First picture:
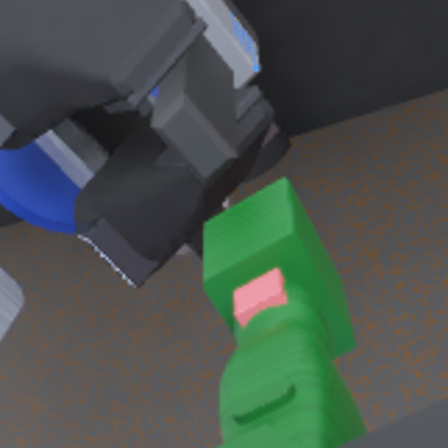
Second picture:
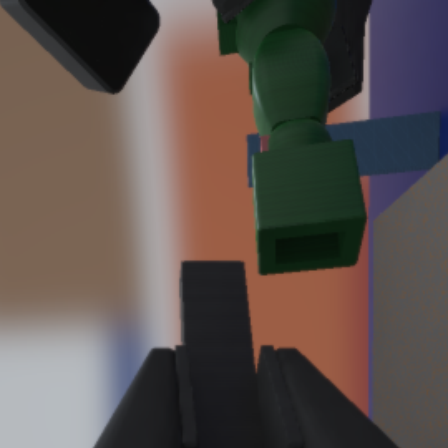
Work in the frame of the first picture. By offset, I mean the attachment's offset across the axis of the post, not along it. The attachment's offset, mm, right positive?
10.7 mm
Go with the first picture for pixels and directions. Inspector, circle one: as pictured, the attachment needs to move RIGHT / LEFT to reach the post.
Left
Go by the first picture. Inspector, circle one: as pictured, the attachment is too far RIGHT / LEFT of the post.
Right
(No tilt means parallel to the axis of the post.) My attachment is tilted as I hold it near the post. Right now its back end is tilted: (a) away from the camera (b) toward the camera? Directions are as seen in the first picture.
a
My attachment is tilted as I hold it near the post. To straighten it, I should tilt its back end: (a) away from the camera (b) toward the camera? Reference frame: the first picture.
b
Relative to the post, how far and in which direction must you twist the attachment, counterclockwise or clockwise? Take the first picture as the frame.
Twist it 11.8° counterclockwise.
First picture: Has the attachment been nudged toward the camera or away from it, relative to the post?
Away from it
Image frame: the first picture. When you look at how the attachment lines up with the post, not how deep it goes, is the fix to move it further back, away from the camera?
No
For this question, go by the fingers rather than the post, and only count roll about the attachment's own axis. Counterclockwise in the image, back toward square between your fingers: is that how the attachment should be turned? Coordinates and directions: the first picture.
No
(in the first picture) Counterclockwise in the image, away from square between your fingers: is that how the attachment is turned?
Yes
